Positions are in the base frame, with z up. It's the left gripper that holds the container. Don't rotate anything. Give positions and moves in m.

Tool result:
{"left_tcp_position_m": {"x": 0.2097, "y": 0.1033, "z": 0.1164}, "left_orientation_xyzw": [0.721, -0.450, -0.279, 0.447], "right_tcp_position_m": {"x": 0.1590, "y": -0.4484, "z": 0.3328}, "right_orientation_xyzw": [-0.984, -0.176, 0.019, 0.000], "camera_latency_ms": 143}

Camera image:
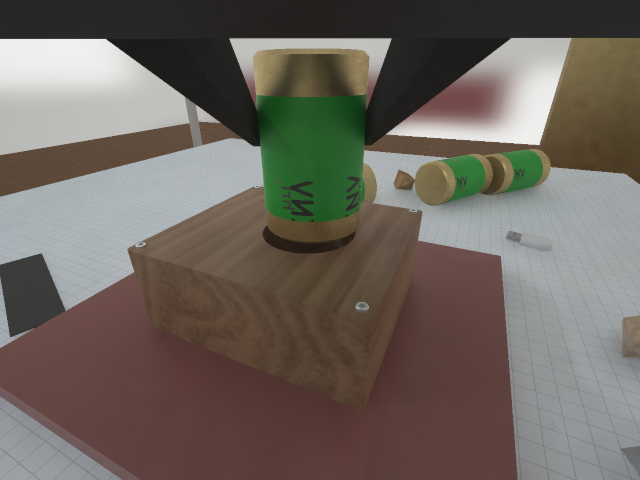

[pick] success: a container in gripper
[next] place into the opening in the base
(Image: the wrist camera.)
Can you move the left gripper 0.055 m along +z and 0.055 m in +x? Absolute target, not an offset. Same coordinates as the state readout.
{"x": 0.2647, "y": 0.1033, "z": 0.1714}
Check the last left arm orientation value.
[0.721, -0.450, -0.279, 0.447]
